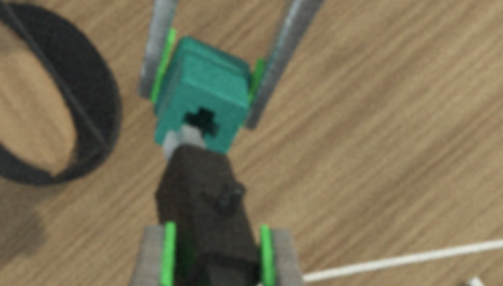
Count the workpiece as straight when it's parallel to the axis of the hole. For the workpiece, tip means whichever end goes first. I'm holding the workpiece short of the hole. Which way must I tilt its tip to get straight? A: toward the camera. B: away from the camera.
B
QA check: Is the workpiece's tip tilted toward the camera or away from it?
The tip is tilted 3.1° toward the camera.
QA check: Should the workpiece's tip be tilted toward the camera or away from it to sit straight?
The tip should be tilted 3.1° away from the camera.
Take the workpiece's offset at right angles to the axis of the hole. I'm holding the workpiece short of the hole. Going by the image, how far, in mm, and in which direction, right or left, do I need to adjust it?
4 mm, right
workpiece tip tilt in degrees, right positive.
-8.9
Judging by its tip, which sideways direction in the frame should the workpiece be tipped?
Right
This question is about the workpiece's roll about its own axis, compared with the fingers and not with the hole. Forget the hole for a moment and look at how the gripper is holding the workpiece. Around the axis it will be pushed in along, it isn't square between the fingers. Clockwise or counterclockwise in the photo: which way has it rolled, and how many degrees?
clockwise, 21.8 degrees
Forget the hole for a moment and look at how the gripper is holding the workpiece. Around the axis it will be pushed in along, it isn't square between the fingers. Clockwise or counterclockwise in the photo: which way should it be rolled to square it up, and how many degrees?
counterclockwise, 21.8 degrees
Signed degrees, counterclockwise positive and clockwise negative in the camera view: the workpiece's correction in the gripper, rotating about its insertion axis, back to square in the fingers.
21.8°
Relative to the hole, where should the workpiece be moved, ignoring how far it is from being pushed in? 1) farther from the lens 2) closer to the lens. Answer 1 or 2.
2
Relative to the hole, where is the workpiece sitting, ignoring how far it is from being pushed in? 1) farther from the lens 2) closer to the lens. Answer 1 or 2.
1
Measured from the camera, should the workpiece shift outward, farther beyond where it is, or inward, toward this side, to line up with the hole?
Inward
